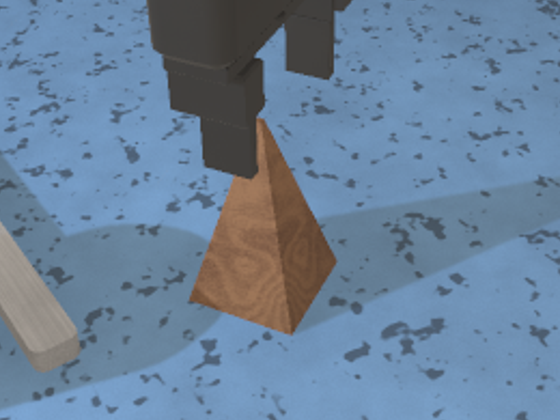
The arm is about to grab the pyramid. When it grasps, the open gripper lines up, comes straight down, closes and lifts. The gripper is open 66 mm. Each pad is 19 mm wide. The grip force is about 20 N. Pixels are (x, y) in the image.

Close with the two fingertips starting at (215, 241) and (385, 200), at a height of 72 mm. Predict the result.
The fingers miss it, and close on air.
